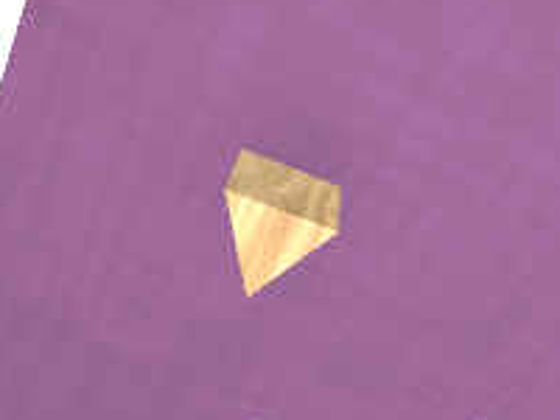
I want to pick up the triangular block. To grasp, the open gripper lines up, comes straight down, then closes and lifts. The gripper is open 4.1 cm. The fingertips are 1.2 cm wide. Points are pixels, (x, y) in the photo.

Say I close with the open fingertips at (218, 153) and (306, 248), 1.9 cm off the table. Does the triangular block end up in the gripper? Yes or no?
Yes
